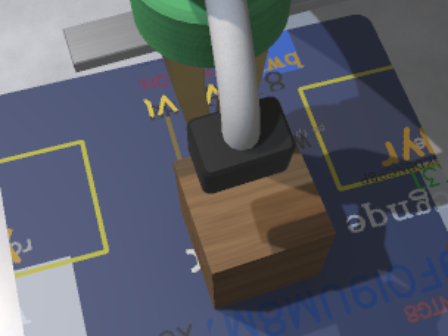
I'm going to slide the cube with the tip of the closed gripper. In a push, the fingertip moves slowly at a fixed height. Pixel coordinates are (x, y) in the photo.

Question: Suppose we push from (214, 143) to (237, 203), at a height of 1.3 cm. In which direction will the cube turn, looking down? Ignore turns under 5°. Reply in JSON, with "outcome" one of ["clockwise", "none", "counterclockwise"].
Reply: {"outcome": "none"}
